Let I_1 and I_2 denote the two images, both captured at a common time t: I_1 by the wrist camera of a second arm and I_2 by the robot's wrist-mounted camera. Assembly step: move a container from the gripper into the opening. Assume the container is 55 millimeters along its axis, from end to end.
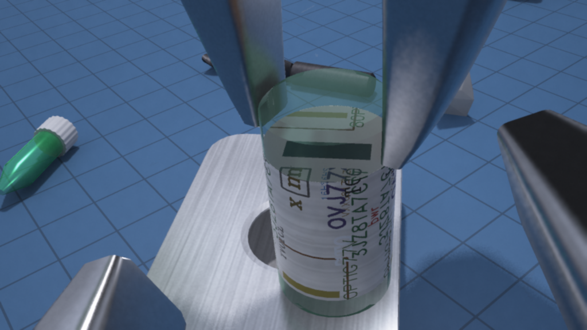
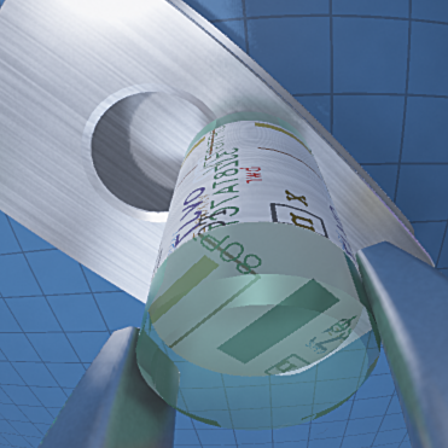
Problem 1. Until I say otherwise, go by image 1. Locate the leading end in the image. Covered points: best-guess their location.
(334, 276)
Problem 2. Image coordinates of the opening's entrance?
(299, 230)
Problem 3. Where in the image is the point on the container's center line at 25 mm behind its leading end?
(331, 205)
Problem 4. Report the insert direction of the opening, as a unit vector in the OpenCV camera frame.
[0.07, 0.80, 0.59]
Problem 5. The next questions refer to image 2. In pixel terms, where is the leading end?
(248, 171)
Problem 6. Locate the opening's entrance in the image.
(153, 157)
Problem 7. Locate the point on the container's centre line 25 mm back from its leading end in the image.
(252, 234)
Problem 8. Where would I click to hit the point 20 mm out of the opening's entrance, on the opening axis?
(133, 201)
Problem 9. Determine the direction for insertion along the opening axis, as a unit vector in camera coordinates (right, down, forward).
[0.00, -0.63, 0.77]
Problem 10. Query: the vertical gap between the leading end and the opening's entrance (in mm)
1.3
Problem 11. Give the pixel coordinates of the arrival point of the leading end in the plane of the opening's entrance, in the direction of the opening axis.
(248, 168)
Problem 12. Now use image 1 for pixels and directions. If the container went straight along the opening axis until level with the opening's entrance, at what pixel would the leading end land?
(334, 280)
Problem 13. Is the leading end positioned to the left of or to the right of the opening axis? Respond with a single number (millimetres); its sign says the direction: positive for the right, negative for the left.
8.9
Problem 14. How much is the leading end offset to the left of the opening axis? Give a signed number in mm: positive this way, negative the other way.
-8.9
